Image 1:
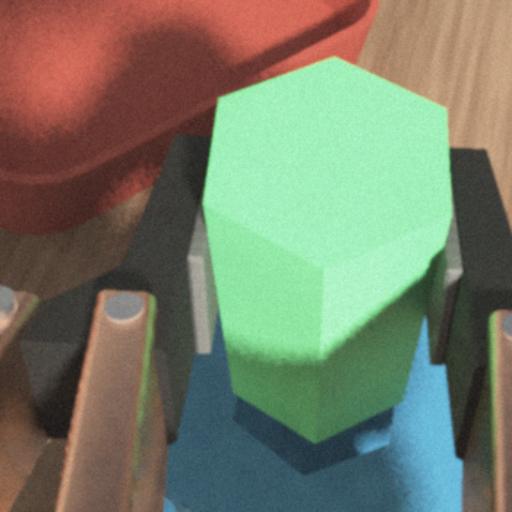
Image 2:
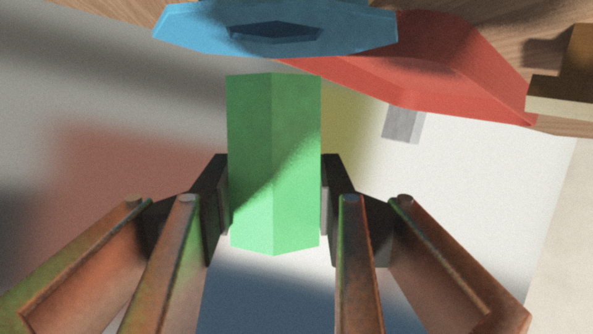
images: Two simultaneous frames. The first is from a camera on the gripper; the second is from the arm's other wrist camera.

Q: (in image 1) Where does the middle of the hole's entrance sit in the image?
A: (317, 389)

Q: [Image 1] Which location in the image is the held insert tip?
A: (319, 352)

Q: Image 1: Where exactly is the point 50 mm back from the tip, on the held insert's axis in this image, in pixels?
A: (327, 192)

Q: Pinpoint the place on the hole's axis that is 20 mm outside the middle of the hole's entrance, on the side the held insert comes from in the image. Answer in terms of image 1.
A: (319, 344)

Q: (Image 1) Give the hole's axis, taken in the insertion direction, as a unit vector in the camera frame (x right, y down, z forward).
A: [-0.01, 0.54, 0.84]

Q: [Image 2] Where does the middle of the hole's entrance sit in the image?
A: (274, 34)

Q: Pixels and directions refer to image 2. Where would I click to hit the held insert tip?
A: (274, 78)

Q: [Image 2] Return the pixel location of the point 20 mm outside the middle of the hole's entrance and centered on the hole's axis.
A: (275, 93)

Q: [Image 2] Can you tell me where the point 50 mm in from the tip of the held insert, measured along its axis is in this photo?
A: (276, 215)

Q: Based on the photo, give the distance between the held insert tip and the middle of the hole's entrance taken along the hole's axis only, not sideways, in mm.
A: 14.7 mm

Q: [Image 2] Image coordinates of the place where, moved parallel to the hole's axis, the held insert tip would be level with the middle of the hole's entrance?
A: (274, 34)

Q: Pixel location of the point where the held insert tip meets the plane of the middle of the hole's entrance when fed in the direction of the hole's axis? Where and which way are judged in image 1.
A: (318, 385)

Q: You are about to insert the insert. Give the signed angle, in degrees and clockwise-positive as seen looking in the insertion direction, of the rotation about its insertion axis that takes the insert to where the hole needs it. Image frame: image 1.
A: +6°

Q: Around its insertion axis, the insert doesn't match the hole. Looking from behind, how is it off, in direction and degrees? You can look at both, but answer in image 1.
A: Counter-clockwise by 6°

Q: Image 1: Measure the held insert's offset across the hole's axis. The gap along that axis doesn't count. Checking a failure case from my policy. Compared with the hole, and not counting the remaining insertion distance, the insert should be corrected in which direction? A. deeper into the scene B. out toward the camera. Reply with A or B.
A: B

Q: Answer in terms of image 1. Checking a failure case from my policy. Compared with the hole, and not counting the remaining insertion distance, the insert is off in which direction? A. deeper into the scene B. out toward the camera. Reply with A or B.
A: A

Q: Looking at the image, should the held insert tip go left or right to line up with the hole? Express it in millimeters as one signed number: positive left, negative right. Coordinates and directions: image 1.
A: +0.1
